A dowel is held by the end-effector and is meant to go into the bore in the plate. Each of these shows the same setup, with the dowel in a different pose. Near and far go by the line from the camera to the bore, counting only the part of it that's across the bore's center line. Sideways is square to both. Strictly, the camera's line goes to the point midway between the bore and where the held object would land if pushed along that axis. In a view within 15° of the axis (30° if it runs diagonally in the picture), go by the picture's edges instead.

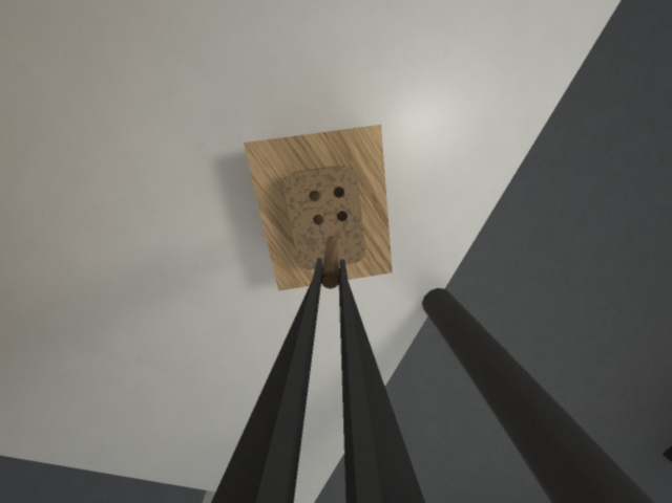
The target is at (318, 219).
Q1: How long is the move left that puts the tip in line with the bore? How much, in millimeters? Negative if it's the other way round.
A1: 10.3
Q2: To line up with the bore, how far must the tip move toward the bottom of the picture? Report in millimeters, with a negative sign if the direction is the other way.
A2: -3.9
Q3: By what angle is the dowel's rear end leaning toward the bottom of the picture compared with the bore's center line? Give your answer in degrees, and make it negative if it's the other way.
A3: -4.0
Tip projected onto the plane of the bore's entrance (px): (328, 223)

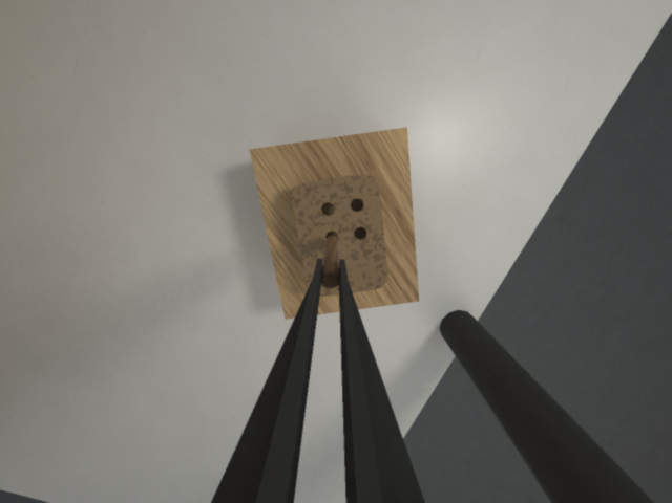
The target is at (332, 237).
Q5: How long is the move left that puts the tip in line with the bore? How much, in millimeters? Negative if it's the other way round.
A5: 0.0
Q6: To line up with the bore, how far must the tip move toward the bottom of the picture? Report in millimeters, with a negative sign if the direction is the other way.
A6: 0.0
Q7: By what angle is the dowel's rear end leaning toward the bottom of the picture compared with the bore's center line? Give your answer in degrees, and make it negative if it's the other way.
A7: 0.0
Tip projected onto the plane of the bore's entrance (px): (332, 237)

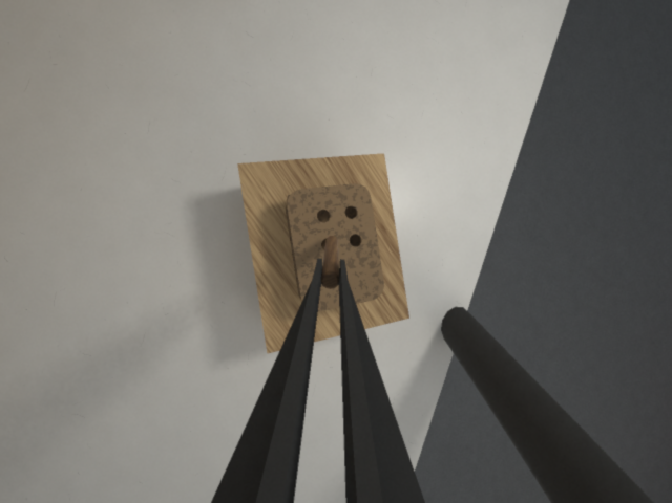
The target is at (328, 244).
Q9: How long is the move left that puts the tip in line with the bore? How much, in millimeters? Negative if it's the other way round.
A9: 1.5
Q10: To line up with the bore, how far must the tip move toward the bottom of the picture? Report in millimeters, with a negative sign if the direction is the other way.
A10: 2.7
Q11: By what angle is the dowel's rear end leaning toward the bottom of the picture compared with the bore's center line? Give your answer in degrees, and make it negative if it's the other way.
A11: 15.7
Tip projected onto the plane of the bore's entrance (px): (329, 241)

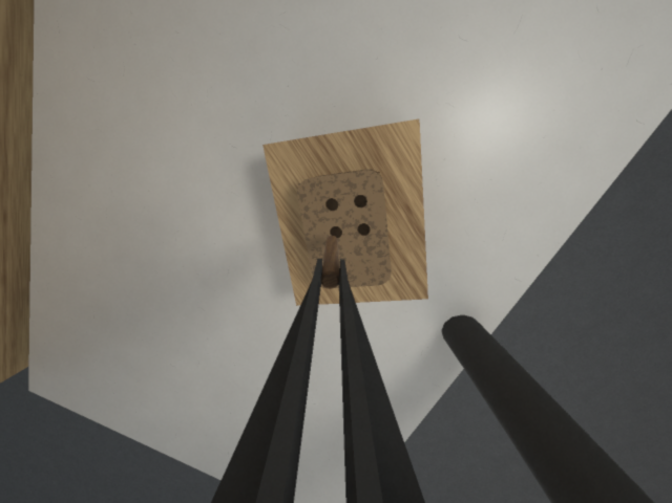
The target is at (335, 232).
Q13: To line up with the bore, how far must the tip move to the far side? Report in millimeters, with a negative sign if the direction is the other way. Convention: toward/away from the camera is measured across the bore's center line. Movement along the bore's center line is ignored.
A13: -1.8
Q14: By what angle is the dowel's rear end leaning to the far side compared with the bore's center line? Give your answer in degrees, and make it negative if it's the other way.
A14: -7.6
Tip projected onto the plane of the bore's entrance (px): (335, 234)

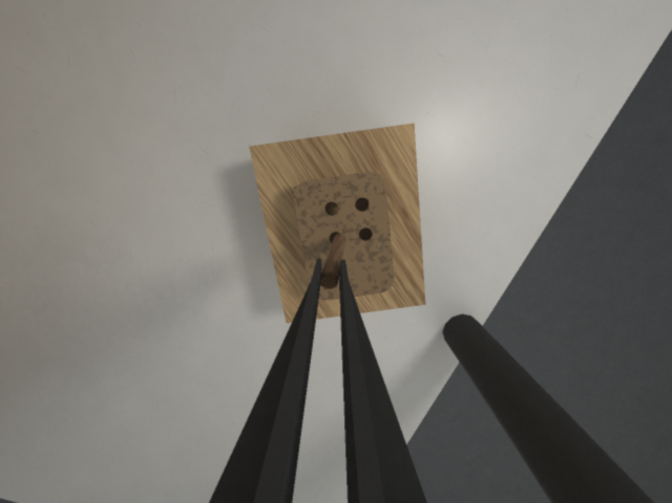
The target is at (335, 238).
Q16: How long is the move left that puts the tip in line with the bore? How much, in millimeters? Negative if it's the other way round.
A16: 3.2
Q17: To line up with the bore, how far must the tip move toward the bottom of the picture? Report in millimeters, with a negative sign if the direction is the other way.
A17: -0.2
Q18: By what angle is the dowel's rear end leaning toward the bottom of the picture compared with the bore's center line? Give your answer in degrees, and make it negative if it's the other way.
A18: 1.1
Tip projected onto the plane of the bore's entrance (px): (340, 238)

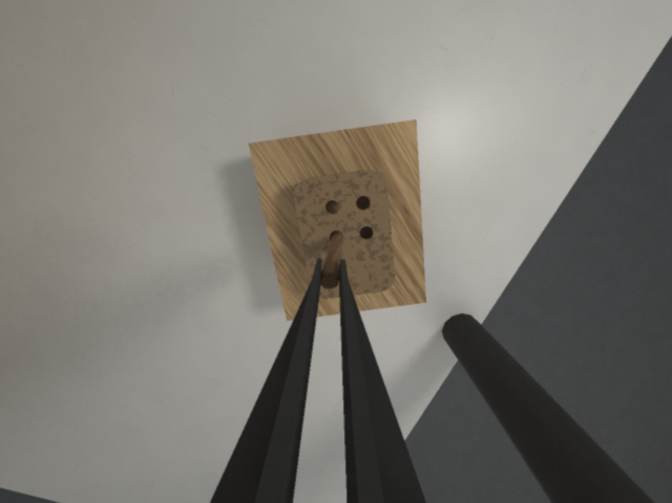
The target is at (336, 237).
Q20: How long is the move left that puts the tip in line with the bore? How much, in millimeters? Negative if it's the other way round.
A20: 0.8
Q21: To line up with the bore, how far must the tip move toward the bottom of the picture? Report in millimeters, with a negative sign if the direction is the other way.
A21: -1.6
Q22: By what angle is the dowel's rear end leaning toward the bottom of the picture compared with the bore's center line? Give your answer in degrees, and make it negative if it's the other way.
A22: -0.1
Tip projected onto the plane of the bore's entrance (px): (337, 238)

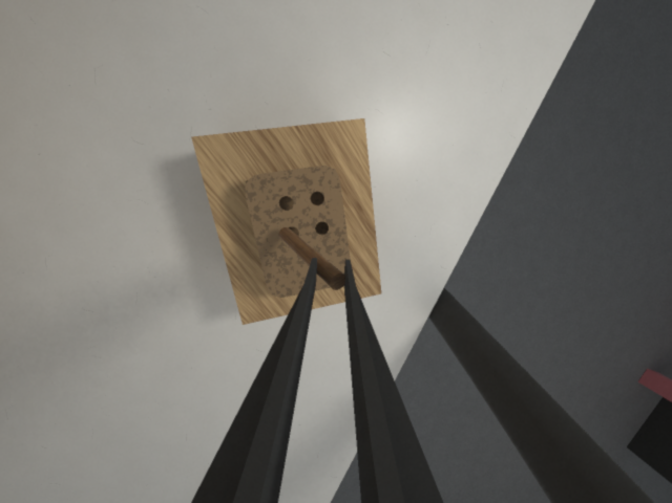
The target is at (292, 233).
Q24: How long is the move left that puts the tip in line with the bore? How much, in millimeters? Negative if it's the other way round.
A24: -5.7
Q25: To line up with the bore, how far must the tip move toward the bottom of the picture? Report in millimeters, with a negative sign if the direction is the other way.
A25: 2.9
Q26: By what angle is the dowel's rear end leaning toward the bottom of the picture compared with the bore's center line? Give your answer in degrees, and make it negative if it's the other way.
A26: 6.9
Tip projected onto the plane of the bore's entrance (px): (284, 230)
